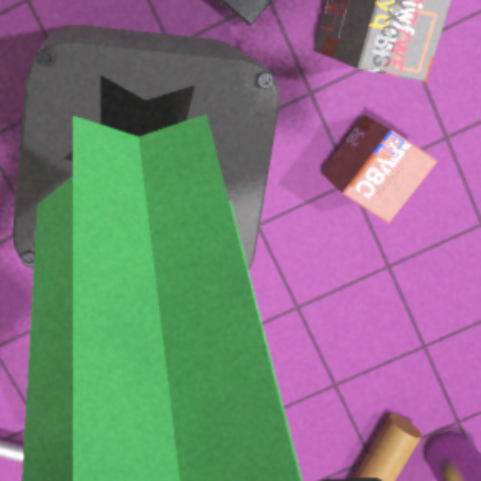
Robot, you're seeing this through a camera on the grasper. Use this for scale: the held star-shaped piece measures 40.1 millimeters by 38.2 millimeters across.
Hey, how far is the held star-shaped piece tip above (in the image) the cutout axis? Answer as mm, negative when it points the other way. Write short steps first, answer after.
Tip at (135, 180), cutout at (140, 142)
Gap along the axis ≈ 47.1 mm
Pushed straight in, it lands at (125, 125)
Its miss has a component of 17.8 px toward the top of the picture
Scale that way ≈ 3.58 px/mm
Offset = 17.8 / 3.58 = 5.0 mm
=> 5.0
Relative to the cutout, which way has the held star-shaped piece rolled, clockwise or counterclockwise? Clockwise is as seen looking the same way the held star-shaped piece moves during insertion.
Counterclockwise
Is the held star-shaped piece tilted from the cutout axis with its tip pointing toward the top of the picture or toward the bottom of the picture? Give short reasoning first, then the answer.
Tip at (135, 180)
50 mm back along its center line: (162, 430)
If it were straight, that would be at (158, 307)
The difference has a component of 146.1 px toward the bottom of the picture
At about 6.68 px/mm, that's 146.1 / 6.68 = 21.9 mm
Its tail end leans asin(21.9 / 50) = 26° that way, so its tip points toward the top of the picture
=> Up
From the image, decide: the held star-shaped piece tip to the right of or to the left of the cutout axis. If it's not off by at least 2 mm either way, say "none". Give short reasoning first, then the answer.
Tip at (135, 180), cutout at (140, 142)
Gap along the axis ≈ 47.1 mm
Pushed straight in, it lands at (125, 125)
Its miss has a component of 14.8 px left
Scale that way ≈ 3.69 px/mm
Offset = 14.8 / 3.69 = 4.0 mm
=> Left
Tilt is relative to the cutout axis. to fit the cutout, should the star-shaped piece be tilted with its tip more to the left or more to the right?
right
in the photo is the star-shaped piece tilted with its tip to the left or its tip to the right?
left
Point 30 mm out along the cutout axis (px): (148, 177)
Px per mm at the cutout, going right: 3.7
